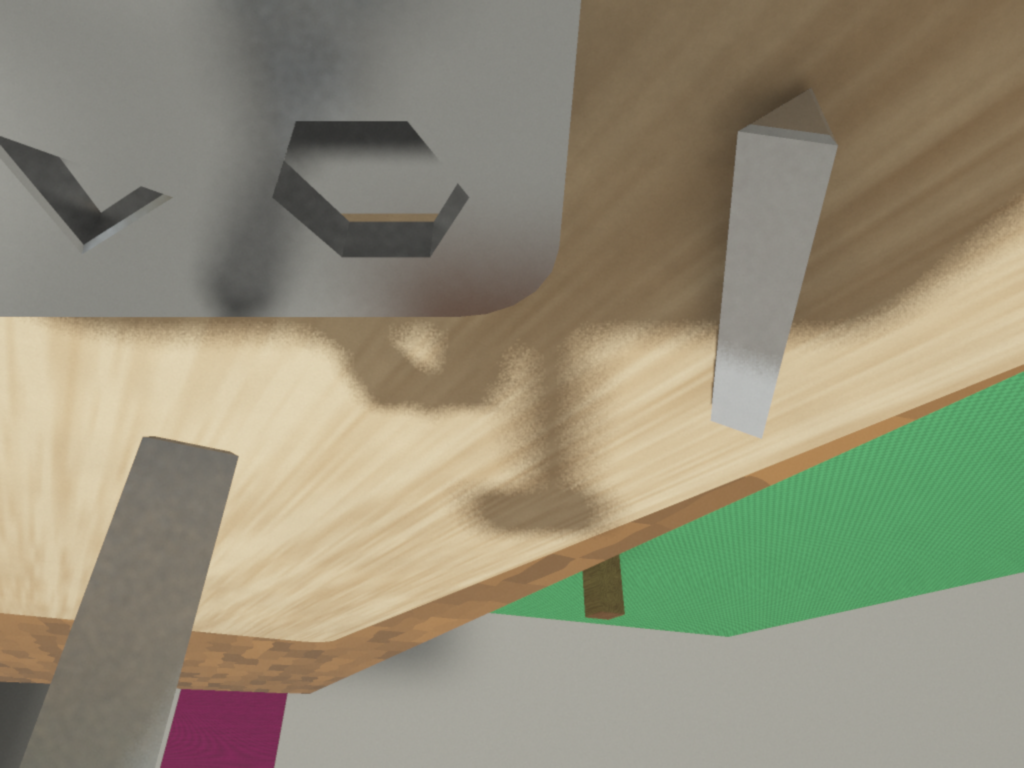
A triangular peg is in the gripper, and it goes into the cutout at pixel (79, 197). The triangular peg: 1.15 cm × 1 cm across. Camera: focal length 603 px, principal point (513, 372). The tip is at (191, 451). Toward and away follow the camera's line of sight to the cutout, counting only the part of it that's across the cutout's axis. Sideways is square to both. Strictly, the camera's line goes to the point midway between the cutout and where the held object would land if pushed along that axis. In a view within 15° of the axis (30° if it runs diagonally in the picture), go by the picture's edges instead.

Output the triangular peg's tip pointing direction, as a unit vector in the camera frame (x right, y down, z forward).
[0.00, -0.84, 0.54]
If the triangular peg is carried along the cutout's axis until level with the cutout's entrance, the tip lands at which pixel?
(214, 376)
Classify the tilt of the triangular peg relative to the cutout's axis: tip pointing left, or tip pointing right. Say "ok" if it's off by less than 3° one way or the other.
ok
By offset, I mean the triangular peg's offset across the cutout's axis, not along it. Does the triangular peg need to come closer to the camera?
Yes.
